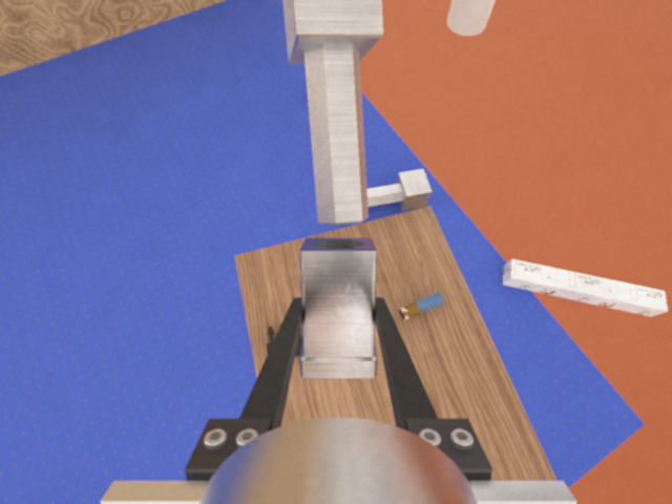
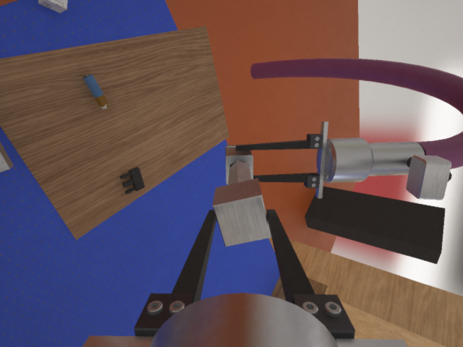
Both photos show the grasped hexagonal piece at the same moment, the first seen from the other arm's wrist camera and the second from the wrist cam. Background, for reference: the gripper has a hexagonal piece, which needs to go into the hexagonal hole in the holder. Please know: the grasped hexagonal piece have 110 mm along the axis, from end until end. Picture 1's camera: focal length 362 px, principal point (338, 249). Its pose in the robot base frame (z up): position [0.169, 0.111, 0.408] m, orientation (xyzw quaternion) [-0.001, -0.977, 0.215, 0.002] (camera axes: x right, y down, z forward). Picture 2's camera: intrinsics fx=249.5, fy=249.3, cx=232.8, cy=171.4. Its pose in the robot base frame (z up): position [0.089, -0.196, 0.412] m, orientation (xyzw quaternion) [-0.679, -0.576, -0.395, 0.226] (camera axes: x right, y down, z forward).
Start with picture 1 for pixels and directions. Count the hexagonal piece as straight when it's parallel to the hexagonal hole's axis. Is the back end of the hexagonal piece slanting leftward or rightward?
It slants leftward.
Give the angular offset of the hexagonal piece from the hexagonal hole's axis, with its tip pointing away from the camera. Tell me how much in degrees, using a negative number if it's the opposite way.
-1
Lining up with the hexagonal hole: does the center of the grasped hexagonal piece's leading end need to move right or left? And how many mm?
Left, 3 mm
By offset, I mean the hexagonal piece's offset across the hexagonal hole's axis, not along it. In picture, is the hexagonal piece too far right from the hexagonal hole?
Yes
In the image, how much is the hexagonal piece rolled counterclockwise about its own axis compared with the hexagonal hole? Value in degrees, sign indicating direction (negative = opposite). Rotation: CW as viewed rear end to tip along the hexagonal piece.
+13
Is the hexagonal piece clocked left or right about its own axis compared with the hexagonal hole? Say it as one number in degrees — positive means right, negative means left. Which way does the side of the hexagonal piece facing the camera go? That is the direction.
+13
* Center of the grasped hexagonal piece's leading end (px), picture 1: (343, 221)
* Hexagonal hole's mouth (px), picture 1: (338, 243)
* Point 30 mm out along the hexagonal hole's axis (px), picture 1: (338, 182)
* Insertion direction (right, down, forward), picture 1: [0.00, 0.97, 0.23]
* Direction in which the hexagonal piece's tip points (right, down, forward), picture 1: [0.07, 0.98, 0.20]
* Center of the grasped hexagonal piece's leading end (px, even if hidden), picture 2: (240, 170)
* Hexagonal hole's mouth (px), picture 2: (239, 170)
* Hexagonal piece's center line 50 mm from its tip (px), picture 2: (241, 188)
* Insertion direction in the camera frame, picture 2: [-0.01, -0.28, 0.96]
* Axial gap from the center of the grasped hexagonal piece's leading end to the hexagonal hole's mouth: 11 mm
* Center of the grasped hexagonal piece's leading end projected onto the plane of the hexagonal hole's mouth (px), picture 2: (239, 168)
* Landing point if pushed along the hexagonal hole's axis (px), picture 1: (343, 243)
